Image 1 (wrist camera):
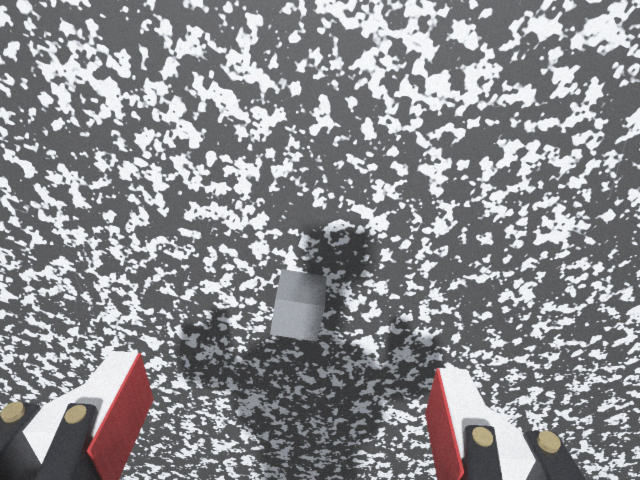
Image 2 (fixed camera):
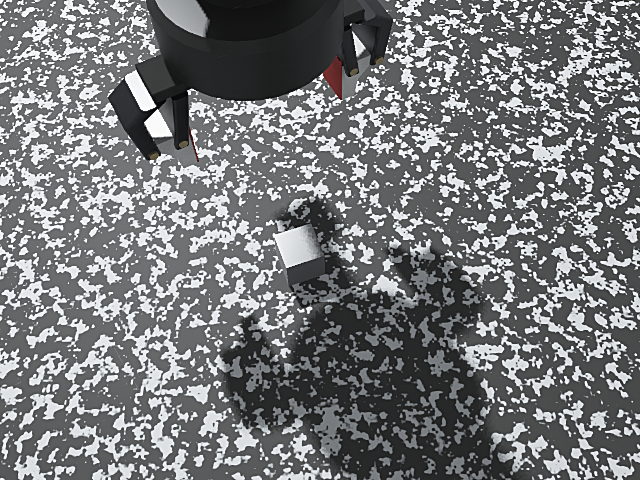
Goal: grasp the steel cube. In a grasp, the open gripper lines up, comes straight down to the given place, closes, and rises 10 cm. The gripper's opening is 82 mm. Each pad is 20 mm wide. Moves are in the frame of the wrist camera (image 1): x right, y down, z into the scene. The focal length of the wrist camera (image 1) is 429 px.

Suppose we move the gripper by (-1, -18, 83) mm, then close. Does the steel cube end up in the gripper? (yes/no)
yes

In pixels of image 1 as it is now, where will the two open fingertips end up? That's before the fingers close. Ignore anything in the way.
(215, 285) and (384, 293)

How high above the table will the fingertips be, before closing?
14 mm

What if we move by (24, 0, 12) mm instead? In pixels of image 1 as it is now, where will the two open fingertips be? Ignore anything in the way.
(238, 365) and (497, 378)

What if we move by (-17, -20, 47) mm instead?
(152, 288) and (357, 298)

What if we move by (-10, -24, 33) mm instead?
(156, 283) and (379, 294)

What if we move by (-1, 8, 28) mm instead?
(175, 375) and (405, 387)

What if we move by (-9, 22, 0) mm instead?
(115, 453) and (397, 469)

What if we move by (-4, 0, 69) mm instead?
(199, 328) and (381, 337)
